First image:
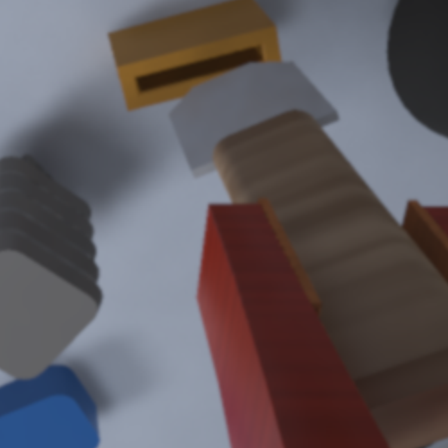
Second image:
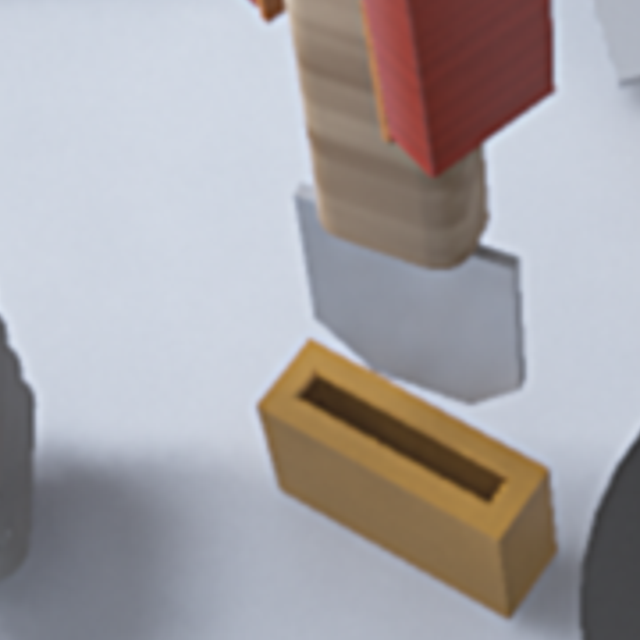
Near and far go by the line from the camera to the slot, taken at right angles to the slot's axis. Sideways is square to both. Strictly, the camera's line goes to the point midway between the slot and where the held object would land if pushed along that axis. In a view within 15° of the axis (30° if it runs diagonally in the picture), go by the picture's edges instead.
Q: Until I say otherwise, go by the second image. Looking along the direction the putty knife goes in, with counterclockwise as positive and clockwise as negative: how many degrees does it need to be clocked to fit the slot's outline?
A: -10°
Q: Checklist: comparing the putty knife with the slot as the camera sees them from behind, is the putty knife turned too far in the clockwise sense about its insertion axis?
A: No
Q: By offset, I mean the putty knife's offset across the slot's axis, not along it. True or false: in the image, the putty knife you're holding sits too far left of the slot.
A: False
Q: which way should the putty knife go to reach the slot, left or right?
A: left
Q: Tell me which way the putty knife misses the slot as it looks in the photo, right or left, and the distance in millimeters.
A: Right, 3.4 millimeters
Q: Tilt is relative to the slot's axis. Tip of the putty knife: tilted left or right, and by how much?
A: Left by 2°
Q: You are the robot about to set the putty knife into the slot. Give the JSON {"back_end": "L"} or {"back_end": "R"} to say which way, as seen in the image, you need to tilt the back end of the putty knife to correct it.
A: {"back_end": "L"}
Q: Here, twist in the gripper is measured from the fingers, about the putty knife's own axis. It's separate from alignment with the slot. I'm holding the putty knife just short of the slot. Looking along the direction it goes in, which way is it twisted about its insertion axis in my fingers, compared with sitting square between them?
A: Counterclockwise
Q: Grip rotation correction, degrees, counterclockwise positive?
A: -26°
